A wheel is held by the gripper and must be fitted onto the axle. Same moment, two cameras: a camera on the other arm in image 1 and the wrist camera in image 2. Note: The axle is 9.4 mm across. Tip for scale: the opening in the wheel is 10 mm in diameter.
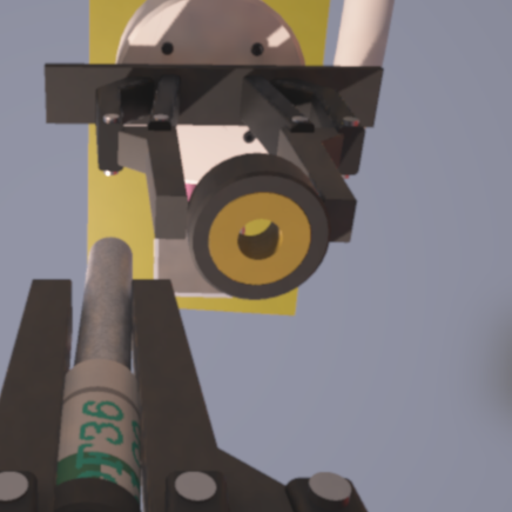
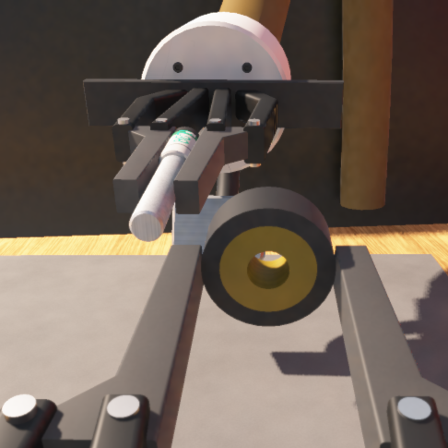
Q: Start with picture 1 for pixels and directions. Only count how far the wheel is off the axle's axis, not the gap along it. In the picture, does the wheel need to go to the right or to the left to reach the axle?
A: It needs to go to the left.
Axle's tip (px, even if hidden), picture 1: (111, 255)
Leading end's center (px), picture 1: (259, 239)
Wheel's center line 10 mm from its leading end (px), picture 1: (253, 222)
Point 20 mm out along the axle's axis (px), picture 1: (113, 220)
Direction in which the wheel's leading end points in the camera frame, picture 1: [-0.05, 0.46, -0.89]
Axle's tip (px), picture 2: (146, 227)
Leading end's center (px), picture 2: (268, 243)
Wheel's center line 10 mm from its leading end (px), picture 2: (268, 262)
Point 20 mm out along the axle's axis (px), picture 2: (129, 262)
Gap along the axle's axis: 8.6 mm
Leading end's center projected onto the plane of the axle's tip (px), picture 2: (268, 229)
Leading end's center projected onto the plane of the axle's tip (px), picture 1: (265, 256)
